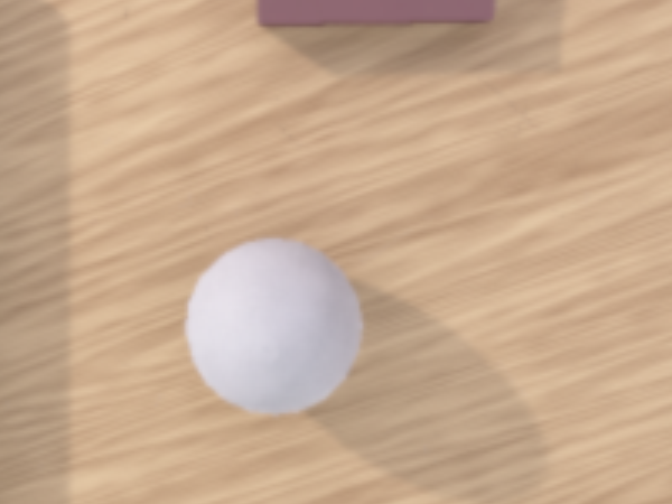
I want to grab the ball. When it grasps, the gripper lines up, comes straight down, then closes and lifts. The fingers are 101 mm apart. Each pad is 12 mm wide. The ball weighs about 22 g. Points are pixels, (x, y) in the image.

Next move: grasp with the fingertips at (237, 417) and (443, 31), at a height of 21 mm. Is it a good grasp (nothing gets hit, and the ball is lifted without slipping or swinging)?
Yes
